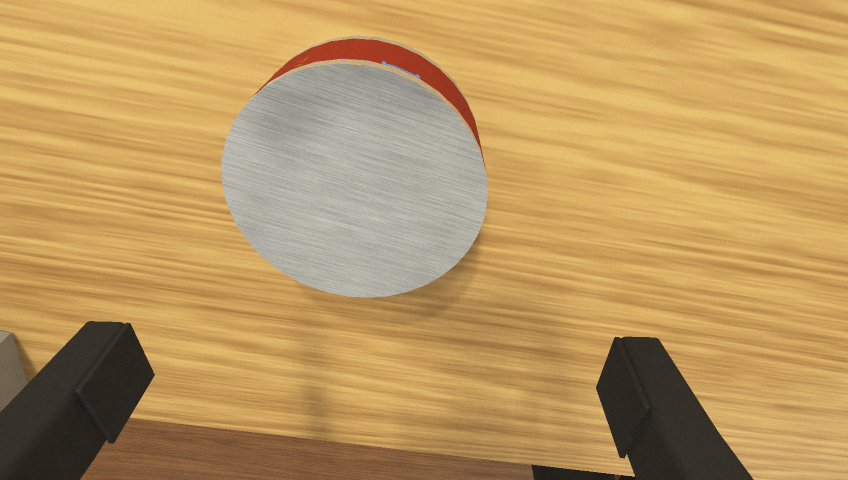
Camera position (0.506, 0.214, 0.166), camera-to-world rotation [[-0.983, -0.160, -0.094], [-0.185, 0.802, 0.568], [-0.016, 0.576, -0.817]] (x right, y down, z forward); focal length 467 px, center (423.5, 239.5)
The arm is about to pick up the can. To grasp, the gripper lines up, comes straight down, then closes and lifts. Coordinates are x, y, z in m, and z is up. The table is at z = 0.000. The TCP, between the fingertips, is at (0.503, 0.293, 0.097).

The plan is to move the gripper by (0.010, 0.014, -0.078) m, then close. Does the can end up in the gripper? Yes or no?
Yes

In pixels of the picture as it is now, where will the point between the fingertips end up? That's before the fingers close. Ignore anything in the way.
(364, 213)

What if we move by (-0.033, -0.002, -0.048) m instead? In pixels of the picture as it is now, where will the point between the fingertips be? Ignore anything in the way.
(498, 242)
